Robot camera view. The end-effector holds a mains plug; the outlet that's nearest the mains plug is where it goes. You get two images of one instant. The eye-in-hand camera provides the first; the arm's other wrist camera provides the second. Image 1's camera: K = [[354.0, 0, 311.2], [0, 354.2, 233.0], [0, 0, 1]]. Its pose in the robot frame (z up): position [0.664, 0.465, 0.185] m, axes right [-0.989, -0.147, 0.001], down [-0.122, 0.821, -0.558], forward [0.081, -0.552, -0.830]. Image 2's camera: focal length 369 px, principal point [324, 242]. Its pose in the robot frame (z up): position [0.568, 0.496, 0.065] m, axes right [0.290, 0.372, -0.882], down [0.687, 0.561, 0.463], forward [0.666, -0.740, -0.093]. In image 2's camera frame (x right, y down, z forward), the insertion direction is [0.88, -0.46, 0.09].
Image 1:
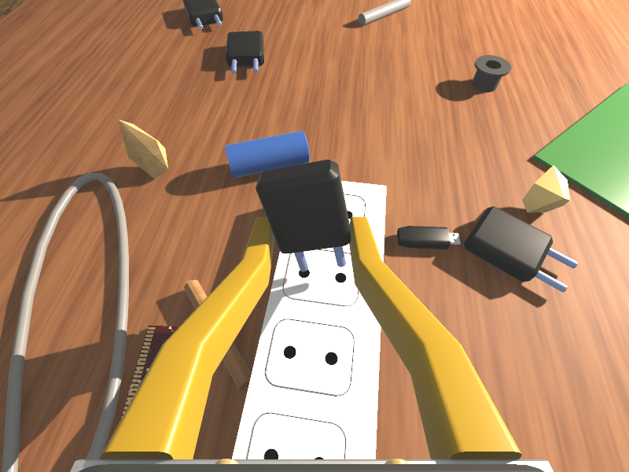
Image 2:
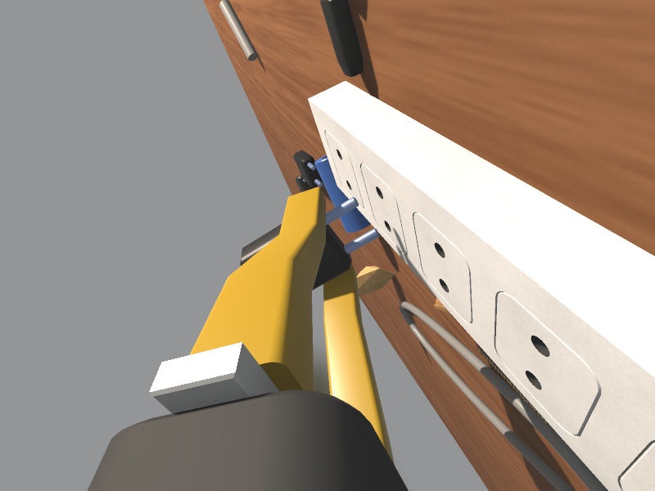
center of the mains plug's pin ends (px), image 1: [322, 266]
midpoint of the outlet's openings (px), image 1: [322, 275]
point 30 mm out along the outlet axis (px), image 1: [324, 244]
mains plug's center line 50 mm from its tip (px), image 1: [299, 185]
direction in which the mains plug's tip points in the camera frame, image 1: [0.21, 0.73, 0.65]
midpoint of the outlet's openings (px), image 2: [383, 210]
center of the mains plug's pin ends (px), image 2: [367, 216]
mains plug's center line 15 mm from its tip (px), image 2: [337, 234]
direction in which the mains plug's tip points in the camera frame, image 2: [0.84, -0.49, -0.23]
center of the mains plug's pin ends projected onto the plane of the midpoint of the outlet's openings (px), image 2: [382, 209]
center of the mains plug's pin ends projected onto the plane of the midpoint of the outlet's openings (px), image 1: [322, 273]

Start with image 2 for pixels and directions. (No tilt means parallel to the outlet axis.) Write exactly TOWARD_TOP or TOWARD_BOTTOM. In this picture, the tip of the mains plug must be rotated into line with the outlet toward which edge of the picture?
TOWARD_BOTTOM

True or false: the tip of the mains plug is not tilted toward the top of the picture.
False

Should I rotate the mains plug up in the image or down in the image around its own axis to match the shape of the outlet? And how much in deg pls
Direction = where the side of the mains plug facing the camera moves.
down, 8 degrees

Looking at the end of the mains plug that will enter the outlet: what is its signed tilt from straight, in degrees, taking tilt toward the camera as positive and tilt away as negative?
19°

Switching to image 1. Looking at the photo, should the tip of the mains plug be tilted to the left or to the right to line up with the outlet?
To the left.

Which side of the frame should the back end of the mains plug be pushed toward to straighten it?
Right
